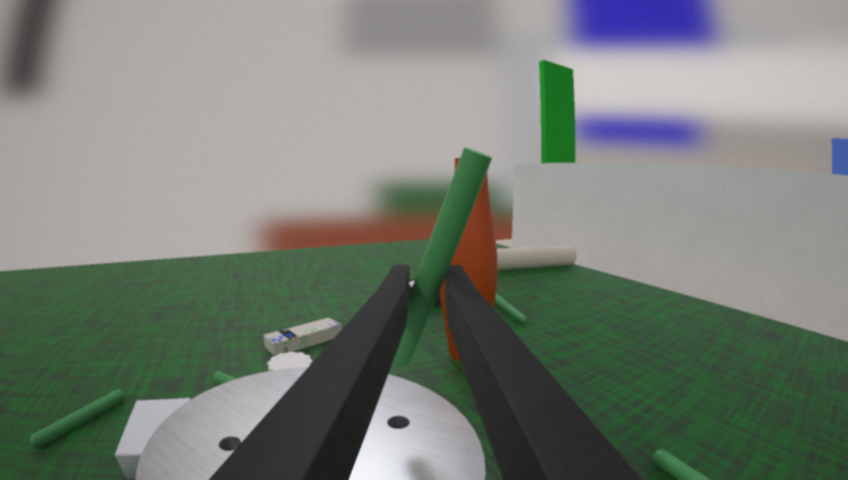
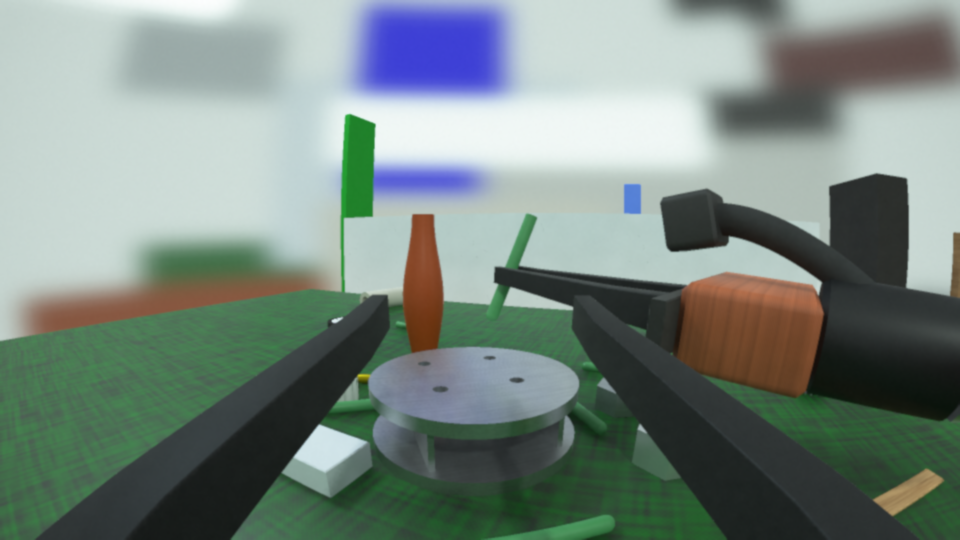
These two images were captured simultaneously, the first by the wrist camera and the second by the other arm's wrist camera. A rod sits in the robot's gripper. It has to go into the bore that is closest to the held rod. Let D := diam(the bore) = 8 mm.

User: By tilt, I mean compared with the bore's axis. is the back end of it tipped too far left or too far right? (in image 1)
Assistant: right
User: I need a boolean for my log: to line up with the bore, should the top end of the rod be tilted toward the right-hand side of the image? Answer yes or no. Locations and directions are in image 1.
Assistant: no
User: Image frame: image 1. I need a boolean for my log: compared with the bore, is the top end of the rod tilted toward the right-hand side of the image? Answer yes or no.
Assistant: yes
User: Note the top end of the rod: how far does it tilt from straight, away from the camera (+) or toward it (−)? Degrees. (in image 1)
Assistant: -13°
